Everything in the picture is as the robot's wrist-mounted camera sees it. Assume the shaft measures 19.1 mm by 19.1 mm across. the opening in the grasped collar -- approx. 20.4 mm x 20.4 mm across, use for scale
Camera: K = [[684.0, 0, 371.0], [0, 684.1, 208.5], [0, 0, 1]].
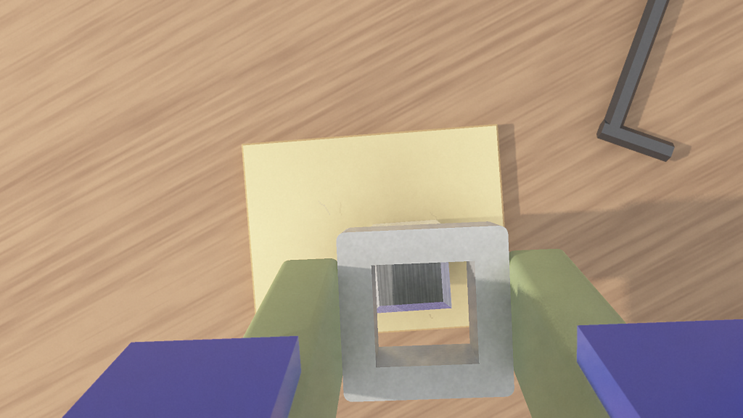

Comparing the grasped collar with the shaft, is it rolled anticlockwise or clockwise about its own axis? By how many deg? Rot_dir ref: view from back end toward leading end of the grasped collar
Clockwise, 1.6 degrees
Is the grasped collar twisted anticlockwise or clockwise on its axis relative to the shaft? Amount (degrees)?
Clockwise, 1.6 degrees
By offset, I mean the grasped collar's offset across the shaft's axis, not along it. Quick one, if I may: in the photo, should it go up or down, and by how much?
Up, 5.3 mm
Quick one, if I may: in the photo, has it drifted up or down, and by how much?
Down, 5.3 mm
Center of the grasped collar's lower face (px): (422, 299)
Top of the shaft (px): (408, 272)
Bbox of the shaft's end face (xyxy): [374, 237, 443, 306]
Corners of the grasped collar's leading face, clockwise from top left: (343, 227), (495, 221), (501, 372), (350, 377)
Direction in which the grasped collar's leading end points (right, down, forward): [0.04, -0.03, 1.00]
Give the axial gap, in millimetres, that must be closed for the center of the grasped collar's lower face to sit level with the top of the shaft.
Unclear when looking along the axis: probably 0 to 10 mm. A look from the side would help.
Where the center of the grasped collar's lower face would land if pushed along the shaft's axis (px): (421, 294)
